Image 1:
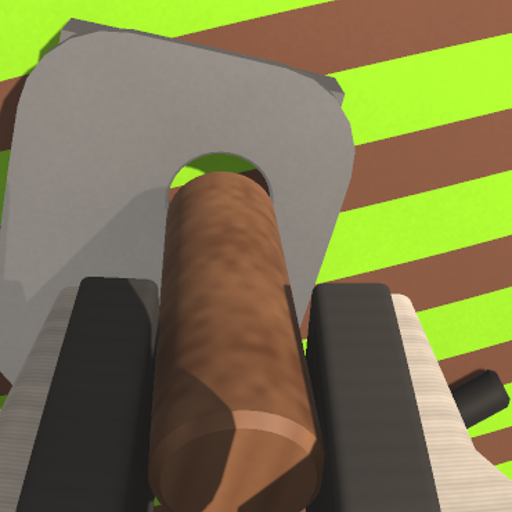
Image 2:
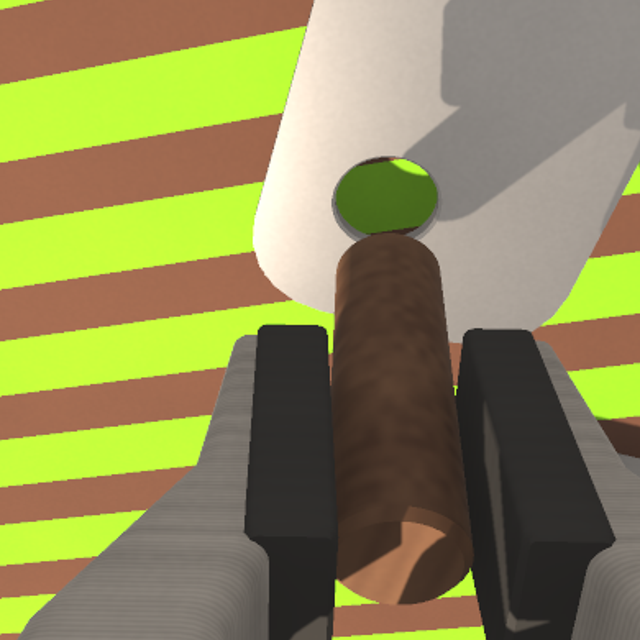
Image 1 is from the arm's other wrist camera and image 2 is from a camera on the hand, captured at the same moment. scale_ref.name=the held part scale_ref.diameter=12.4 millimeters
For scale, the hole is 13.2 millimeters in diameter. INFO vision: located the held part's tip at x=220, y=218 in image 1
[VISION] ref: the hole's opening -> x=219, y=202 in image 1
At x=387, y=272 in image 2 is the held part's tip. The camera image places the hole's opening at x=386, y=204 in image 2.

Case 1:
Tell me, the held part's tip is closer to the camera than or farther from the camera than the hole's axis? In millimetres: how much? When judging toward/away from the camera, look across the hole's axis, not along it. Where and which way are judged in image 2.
Farther, 3.0 mm
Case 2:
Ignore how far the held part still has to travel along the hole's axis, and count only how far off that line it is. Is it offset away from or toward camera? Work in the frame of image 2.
Away
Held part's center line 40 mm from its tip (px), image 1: x=238, y=474
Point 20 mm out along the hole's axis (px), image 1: x=224, y=283
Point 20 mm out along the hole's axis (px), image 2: x=390, y=299
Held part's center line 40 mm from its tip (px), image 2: x=398, y=554
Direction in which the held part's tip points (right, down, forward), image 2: [0.06, -0.53, 0.84]
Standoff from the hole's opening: 10.7 mm
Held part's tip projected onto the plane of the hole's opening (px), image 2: x=386, y=223
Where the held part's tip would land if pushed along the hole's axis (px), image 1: x=218, y=180
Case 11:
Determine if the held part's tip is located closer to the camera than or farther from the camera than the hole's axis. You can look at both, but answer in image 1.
Closer
